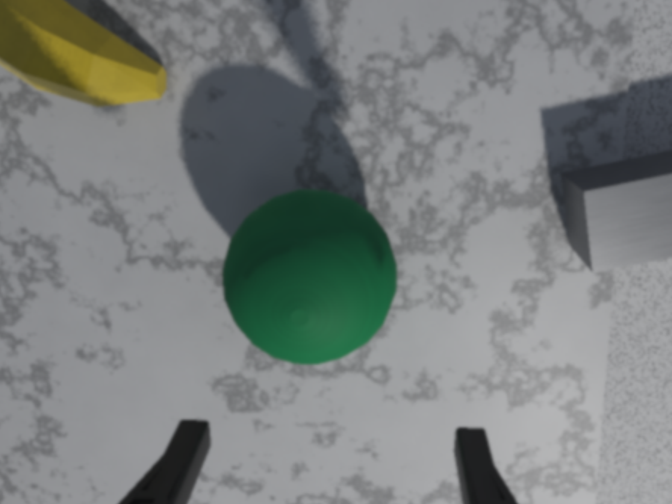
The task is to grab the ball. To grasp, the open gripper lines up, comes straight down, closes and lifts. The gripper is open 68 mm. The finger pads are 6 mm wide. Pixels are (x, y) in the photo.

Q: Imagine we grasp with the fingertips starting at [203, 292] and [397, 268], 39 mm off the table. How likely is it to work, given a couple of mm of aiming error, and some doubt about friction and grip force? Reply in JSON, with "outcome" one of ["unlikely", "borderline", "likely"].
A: {"outcome": "borderline"}
